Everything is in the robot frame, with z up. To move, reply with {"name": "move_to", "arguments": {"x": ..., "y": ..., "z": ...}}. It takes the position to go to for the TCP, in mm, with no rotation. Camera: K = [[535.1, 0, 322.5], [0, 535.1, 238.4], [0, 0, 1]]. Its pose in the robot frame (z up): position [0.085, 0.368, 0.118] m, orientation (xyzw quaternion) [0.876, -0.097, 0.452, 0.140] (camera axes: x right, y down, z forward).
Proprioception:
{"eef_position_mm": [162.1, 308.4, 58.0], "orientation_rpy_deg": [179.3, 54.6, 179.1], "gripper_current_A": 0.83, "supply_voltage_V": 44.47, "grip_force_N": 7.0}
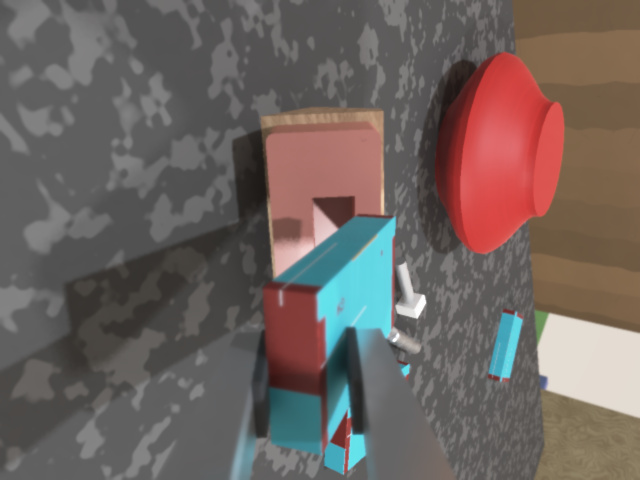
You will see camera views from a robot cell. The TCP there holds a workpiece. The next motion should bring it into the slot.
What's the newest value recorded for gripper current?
0.83 A
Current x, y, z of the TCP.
[162.1, 308.4, 58.0]
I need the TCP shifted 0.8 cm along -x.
{"name": "move_to", "arguments": {"x": 154.1, "y": 308.4, "z": 58.0}}
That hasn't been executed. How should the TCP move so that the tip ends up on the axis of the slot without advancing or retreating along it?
{"name": "move_to", "arguments": {"x": 155.5, "y": 308.6, "z": 48.7}}
